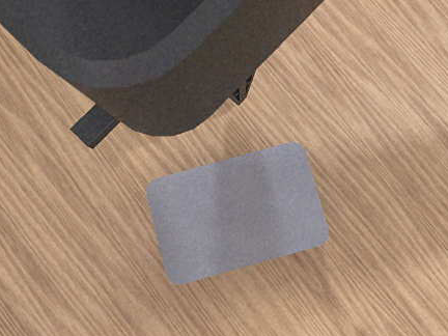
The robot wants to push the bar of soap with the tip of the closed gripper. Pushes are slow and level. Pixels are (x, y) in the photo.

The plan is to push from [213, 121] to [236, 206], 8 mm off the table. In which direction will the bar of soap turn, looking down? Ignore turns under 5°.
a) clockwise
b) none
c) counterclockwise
b

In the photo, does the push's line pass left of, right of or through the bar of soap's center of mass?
Through it

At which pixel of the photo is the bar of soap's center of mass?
[237, 212]

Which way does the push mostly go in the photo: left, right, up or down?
down
